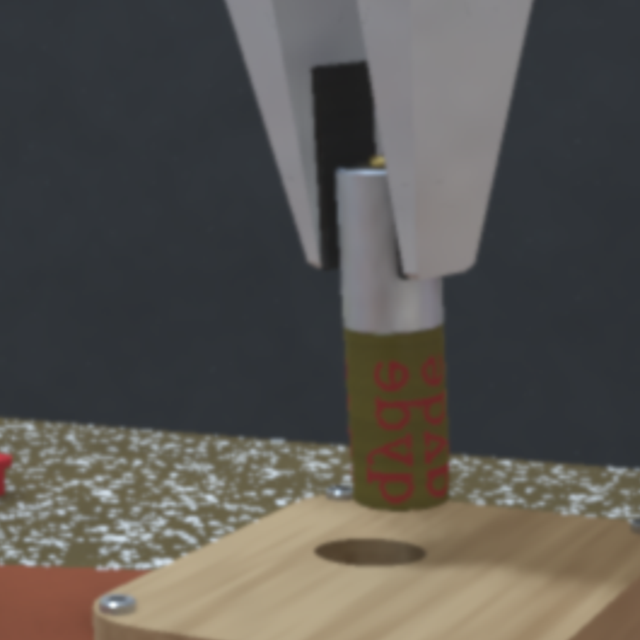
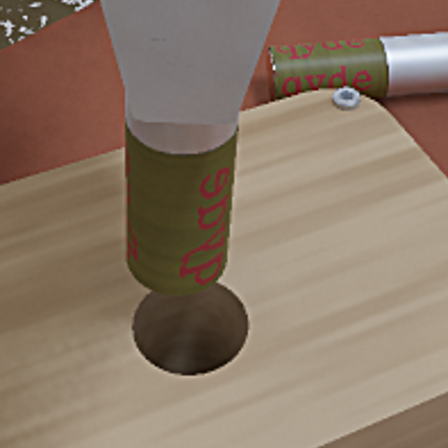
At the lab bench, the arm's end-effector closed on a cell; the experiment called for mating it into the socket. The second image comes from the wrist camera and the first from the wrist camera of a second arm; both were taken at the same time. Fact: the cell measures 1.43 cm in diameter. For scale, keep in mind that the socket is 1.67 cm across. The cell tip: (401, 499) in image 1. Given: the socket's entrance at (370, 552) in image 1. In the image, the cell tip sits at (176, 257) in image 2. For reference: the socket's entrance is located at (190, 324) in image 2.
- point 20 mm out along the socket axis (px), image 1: (368, 421)
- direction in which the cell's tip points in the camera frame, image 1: [0.08, 0.99, 0.14]
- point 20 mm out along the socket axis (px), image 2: (185, 229)
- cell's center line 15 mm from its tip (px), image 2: (179, 181)
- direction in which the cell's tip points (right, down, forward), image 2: [-0.04, 0.81, 0.59]
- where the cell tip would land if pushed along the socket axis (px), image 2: (179, 295)
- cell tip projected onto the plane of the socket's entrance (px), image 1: (402, 556)
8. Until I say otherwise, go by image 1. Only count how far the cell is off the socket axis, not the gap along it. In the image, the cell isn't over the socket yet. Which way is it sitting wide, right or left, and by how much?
Right, 4.7 mm
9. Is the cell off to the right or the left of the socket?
It's off to the right.
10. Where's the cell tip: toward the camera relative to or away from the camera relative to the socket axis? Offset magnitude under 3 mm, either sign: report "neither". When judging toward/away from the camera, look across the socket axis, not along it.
neither
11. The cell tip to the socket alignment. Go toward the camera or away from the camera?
away
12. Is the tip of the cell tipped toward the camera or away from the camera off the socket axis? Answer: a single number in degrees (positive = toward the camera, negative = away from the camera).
-3.3
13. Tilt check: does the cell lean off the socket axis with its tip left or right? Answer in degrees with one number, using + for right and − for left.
2.2
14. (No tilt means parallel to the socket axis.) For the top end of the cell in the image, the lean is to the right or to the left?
left
